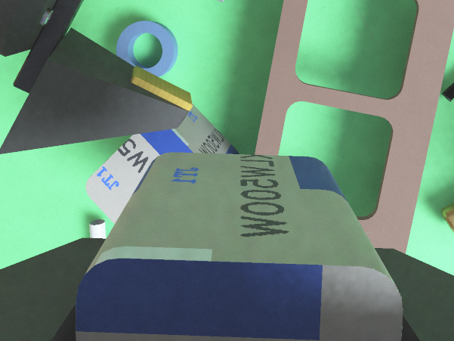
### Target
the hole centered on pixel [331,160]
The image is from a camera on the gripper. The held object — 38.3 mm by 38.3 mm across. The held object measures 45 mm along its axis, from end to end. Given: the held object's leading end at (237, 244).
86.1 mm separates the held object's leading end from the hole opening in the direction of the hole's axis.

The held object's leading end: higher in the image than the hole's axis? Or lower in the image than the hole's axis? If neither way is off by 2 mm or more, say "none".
Higher
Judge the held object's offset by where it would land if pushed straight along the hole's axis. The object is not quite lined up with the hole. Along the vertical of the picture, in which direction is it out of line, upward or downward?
Upward
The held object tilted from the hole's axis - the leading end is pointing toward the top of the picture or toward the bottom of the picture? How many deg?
Up, 1°
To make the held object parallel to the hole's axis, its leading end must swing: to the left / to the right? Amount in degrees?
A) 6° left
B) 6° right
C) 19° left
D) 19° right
B
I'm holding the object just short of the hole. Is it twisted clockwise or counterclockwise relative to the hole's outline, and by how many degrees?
Counterclockwise, 9 degrees.
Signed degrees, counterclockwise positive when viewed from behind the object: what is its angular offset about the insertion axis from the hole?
+9
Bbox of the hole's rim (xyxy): [269, 98, 396, 223]
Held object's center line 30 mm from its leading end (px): (236, 336)
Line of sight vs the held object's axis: 25°
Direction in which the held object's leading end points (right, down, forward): [0.01, -0.07, 1.00]
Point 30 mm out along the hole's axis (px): (339, 186)
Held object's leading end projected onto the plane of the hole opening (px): (262, 145)
